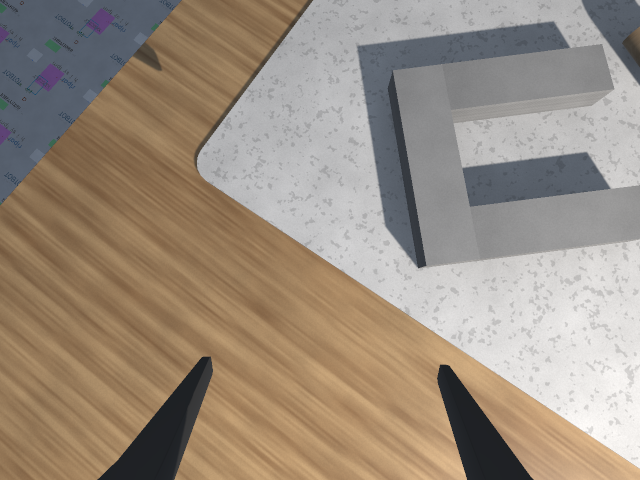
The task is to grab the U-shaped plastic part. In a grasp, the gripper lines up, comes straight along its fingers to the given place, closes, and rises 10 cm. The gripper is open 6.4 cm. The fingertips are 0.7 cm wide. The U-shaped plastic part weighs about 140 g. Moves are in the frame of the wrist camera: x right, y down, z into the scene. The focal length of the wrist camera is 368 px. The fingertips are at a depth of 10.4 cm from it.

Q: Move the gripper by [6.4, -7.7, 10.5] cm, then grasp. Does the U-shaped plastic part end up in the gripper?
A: Yes
